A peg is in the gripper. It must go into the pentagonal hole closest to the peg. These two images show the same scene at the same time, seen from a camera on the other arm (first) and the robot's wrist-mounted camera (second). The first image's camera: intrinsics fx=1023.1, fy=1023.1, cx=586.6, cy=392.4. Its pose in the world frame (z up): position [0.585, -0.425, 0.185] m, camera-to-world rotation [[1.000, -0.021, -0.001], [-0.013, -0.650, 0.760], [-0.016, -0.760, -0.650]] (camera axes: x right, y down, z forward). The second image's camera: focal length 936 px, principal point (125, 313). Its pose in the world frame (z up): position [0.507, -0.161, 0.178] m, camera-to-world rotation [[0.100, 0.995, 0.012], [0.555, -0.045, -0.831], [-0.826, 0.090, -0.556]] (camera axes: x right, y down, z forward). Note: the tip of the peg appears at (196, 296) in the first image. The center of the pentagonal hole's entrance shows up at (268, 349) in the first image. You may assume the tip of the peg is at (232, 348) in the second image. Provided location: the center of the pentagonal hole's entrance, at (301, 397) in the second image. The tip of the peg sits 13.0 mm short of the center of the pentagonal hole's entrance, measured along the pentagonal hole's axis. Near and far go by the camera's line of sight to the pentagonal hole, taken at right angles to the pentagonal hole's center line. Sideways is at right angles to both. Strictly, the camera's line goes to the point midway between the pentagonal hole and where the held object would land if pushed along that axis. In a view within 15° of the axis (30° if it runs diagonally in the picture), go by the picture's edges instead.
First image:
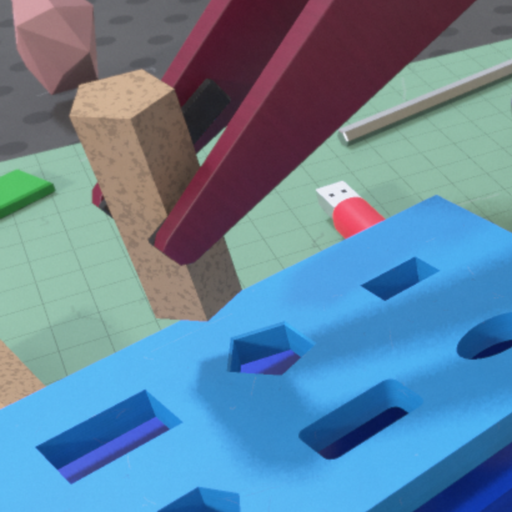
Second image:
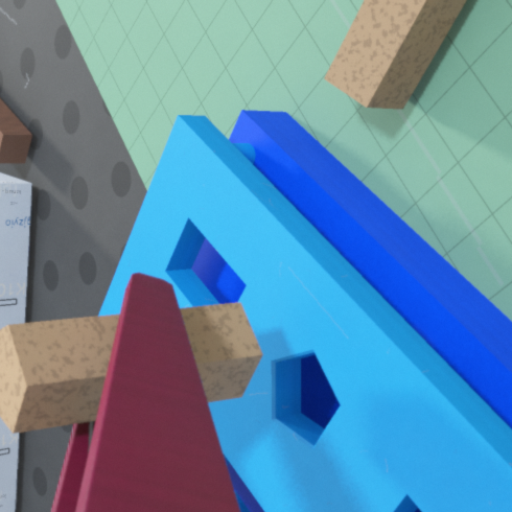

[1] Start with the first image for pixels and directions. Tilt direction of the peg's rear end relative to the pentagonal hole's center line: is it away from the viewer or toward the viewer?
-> toward
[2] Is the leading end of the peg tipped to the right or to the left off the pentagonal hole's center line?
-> right
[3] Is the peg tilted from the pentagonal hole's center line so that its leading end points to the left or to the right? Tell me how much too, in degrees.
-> 2.3° right
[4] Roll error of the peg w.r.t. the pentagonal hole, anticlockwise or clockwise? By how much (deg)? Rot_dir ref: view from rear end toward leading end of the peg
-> 0.0°
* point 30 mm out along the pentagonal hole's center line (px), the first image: (229, 207)
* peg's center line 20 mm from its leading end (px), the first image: (160, 201)
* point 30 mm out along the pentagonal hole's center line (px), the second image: (155, 425)
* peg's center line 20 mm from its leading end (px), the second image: (123, 361)
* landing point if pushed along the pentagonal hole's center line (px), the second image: (291, 339)
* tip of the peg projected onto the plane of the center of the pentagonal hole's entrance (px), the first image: (214, 353)
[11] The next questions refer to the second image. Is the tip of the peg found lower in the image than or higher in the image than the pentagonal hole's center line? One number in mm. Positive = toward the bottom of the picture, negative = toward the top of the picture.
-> -10
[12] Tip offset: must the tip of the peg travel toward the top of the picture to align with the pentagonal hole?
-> no
